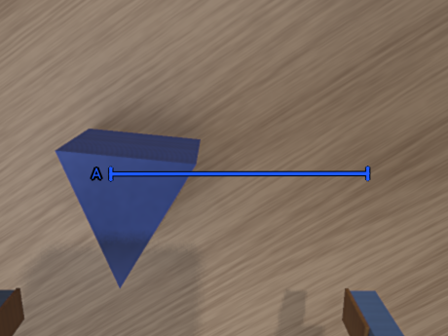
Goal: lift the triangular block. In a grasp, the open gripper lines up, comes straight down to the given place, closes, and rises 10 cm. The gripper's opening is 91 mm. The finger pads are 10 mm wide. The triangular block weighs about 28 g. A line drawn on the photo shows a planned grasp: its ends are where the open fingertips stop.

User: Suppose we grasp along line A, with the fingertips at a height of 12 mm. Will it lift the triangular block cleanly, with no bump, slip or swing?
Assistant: No.
